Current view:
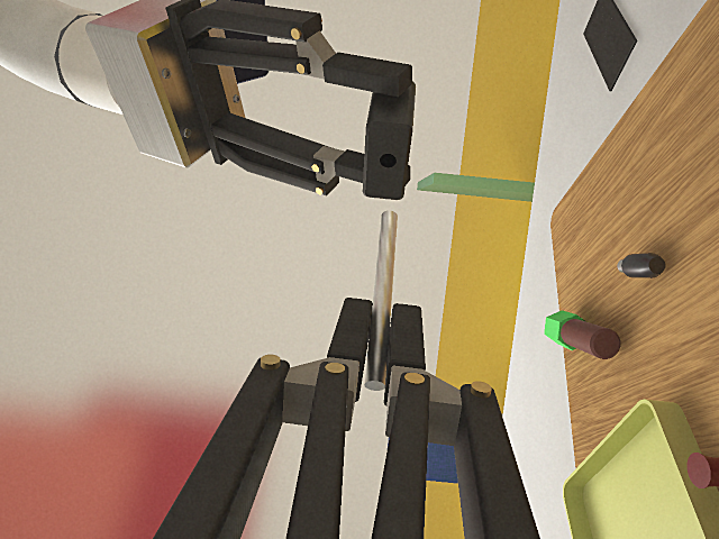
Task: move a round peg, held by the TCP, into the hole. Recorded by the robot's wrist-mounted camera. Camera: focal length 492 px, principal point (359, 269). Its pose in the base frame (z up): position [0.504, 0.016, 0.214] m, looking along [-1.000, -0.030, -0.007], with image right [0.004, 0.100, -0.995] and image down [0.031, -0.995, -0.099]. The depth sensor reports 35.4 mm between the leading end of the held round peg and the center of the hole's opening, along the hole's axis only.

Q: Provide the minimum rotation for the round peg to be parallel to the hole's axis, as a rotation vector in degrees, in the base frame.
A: [-1, -1, 2]

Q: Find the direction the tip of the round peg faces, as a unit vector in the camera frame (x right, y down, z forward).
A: [0.10, -0.77, 0.63]

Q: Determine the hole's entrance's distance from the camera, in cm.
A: 21.6 cm

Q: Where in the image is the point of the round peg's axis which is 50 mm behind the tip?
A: (379, 327)

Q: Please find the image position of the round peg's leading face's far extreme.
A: (388, 222)

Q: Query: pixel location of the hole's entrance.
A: (388, 160)

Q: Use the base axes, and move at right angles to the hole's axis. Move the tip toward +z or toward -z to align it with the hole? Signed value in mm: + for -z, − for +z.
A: -3.1

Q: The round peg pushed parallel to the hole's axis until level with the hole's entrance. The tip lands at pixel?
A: (395, 160)

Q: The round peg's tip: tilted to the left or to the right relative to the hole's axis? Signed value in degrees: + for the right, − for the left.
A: -1

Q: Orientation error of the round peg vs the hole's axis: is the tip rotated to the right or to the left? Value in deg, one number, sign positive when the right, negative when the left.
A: -1

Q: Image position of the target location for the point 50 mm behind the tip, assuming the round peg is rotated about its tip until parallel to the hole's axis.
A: (377, 324)

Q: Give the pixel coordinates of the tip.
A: (389, 216)

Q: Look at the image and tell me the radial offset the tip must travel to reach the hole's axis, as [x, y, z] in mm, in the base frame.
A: [-0.6, -0.4, 3.1]

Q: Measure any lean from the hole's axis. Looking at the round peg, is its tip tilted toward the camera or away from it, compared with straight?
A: toward

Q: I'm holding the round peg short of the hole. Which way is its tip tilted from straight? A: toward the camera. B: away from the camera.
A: A

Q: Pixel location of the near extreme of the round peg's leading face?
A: (390, 210)
